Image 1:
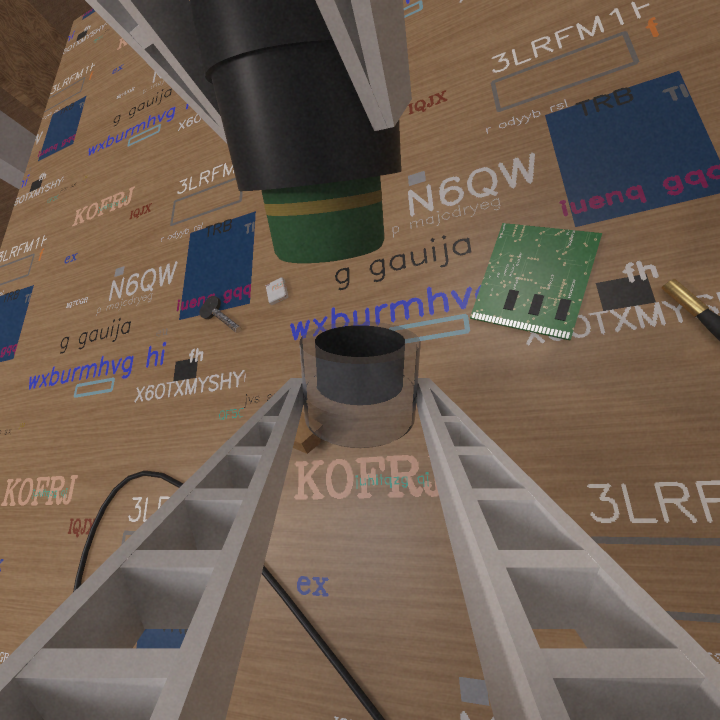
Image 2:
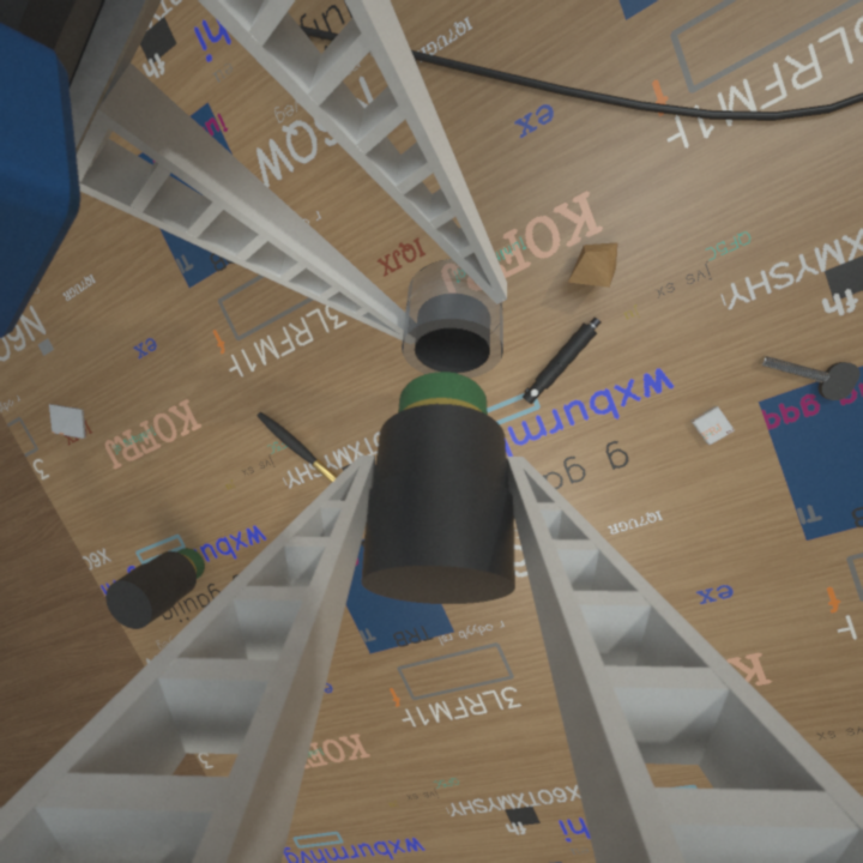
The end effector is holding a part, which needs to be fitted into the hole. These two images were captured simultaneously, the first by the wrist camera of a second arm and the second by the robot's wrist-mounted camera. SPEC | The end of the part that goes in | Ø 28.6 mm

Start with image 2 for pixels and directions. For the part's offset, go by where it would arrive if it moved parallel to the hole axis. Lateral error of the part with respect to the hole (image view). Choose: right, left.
Left
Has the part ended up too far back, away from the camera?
No
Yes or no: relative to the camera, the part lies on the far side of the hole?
No
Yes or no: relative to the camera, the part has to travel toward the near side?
No
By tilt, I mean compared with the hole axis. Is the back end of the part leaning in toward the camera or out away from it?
toward
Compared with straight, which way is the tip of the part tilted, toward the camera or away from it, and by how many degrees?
Away from the camera, 8°
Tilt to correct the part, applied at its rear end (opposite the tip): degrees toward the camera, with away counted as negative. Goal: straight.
-8°
